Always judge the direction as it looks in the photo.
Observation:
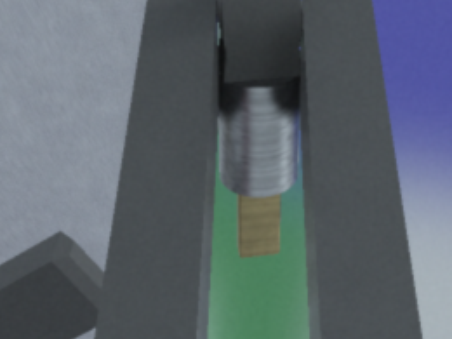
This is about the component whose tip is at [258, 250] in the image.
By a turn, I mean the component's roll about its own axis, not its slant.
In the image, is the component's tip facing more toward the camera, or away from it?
away
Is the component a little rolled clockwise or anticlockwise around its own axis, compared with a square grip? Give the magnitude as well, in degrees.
anticlockwise, 9.4°
